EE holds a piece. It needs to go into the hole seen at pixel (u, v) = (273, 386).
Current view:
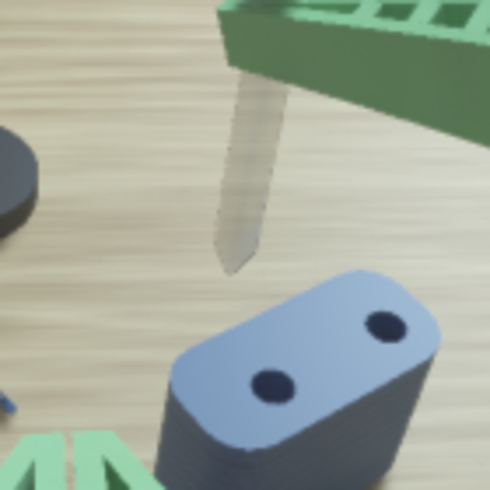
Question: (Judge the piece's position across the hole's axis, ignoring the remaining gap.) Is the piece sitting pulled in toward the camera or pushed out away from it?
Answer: Pushed out away from the camera, 4.8 mm.
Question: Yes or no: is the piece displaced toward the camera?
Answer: No
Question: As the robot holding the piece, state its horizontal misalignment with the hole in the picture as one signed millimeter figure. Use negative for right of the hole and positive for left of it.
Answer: +13.6 mm
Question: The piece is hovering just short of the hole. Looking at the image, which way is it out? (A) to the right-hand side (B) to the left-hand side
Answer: B
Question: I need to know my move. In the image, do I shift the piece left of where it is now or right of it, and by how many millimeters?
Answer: Right of it, 13.6 mm
